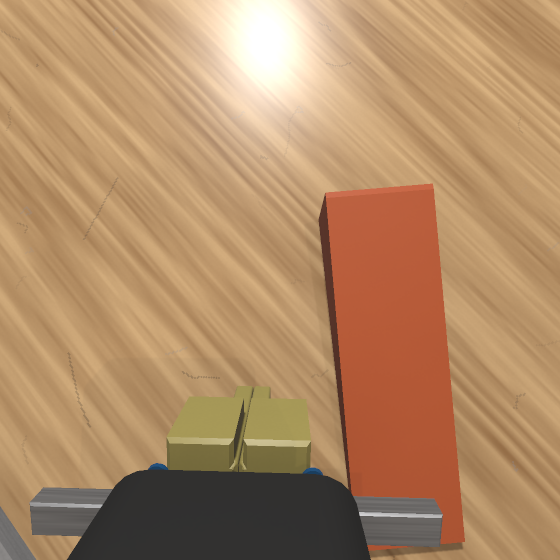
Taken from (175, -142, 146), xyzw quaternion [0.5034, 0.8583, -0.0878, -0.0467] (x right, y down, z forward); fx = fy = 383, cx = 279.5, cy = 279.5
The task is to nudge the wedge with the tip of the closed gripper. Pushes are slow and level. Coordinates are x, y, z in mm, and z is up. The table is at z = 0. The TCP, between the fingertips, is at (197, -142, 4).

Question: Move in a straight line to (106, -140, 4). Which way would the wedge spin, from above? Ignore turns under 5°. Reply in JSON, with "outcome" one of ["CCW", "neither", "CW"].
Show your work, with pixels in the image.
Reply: The push goes from (253, 414) to (374, 204).
In the image, it goes mostly up.
The center of mass is at (384, 321).
The push's line passes left of the center of mass.
Pushing up, left of the center of mass, turns it clockwise.
Answer: {"outcome": "CW"}
